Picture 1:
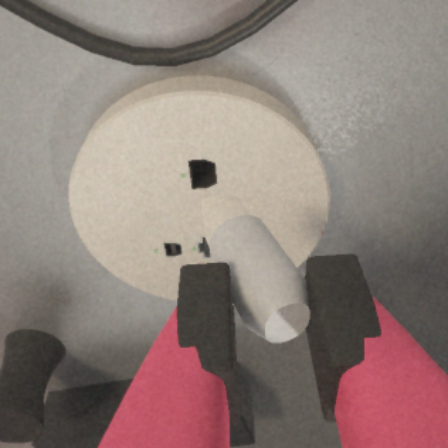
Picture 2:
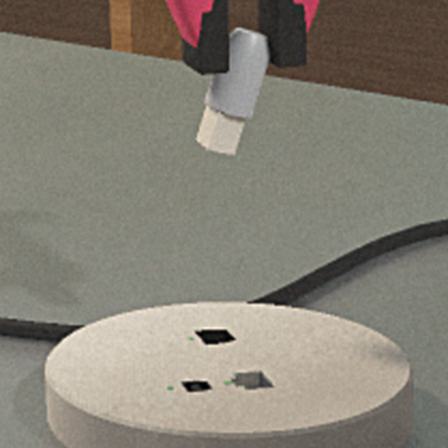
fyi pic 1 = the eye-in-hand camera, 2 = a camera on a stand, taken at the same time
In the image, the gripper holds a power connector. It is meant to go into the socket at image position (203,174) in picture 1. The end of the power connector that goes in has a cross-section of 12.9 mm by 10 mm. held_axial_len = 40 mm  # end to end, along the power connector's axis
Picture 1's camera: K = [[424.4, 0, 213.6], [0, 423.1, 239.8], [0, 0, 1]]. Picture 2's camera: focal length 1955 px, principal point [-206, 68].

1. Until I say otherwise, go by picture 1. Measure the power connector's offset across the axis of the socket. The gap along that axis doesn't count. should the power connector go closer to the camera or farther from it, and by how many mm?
farther from the camera, 22.5 mm

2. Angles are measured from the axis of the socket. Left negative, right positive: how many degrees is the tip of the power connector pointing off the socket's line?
-19°

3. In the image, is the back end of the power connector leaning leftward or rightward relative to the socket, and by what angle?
Rightward, 19°

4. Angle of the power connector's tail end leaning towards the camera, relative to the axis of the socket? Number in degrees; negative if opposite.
+3
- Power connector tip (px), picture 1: [220, 214]
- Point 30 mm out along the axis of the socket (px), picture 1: [201, 219]
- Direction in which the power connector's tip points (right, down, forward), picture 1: [-0.32, -0.58, 0.74]
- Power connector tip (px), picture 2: [215, 148]
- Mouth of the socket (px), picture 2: [215, 336]
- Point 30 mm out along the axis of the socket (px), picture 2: [213, 247]
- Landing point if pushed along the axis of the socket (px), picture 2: [219, 312]
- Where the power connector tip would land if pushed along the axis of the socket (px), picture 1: [219, 122]

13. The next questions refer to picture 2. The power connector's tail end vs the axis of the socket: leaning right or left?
Right
